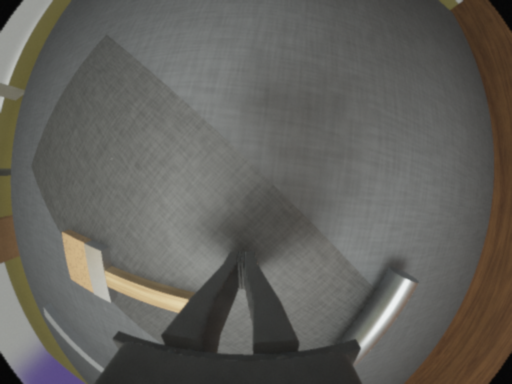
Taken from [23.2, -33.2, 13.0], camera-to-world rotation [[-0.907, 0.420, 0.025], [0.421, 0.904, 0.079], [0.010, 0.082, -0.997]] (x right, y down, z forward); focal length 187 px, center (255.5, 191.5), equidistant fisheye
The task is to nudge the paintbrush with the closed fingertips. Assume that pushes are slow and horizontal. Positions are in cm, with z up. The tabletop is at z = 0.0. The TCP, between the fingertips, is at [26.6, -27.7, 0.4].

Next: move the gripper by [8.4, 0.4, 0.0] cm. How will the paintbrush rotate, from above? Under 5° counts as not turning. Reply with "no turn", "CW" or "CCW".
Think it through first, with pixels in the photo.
The push goes from [242, 264] to [160, 296].
In the photo, it goes mostly left.
The center of mass is at [107, 275].
The push's line passes below the center of mass.
Pushing left, below the center of mass, turns it clockwise.
Answer: CW
